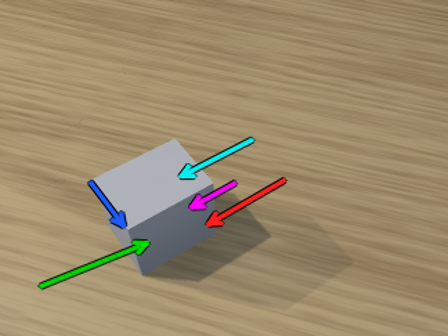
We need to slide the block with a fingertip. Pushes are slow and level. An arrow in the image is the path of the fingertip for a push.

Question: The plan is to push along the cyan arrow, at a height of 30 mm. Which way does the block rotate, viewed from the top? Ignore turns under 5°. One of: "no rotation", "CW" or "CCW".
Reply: no rotation
